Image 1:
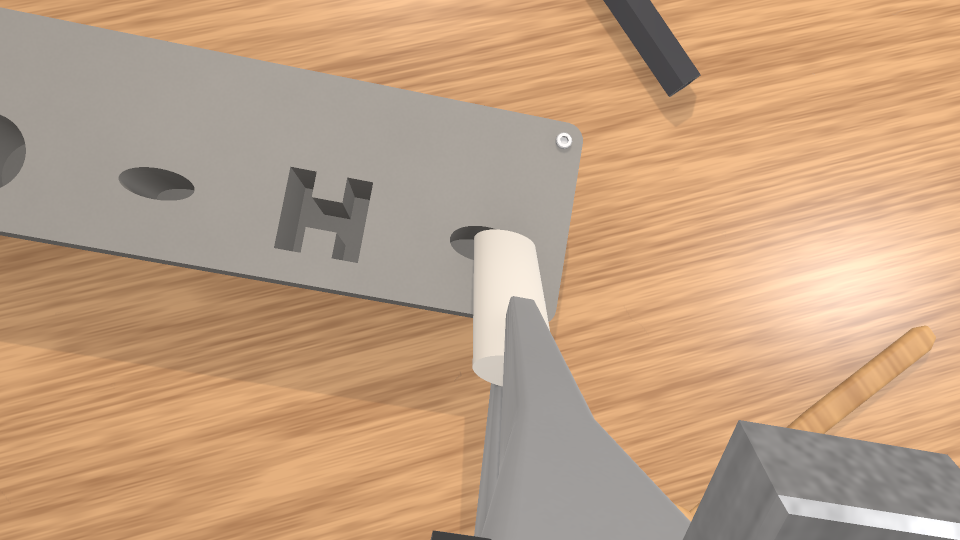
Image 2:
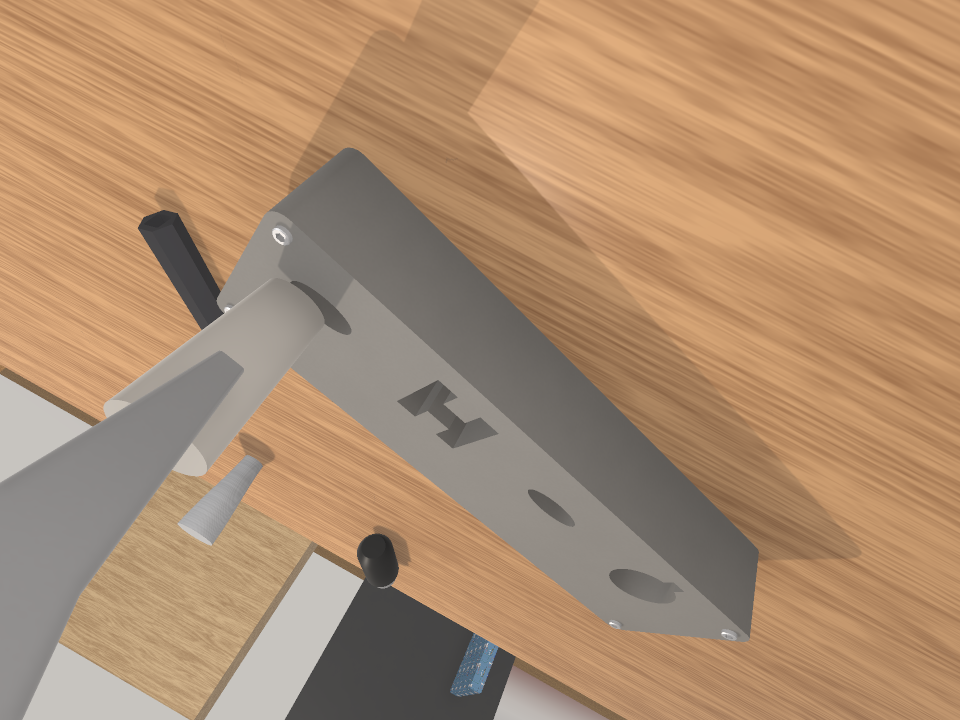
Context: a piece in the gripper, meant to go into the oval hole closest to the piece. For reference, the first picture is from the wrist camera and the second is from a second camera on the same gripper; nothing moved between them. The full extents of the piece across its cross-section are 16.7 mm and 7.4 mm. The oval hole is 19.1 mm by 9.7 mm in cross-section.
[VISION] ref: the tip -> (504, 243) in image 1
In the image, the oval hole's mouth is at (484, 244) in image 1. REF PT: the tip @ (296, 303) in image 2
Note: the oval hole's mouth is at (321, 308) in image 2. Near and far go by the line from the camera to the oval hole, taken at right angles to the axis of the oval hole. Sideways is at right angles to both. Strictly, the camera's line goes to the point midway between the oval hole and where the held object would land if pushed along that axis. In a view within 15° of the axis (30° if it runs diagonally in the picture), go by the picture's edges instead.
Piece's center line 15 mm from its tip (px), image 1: (506, 268)
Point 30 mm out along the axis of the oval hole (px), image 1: (499, 228)
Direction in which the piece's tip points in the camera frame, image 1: [0.00, -0.45, 0.89]
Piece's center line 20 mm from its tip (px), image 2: (264, 335)
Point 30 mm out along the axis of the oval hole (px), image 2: (240, 397)
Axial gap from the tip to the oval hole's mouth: 3.0 mm
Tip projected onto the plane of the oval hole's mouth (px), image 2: (303, 296)
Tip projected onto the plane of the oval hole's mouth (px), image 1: (503, 244)
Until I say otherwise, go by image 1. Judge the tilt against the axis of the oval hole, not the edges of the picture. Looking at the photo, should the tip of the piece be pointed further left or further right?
It should be pointed further left.
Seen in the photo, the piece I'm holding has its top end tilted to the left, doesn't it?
Yes
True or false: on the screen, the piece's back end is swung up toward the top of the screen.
False
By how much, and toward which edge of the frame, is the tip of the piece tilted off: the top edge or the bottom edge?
32° toward the top edge
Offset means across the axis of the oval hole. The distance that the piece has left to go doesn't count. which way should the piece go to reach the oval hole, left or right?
left
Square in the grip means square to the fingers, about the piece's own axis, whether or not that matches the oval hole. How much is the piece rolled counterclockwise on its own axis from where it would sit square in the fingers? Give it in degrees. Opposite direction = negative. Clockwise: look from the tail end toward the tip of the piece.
0
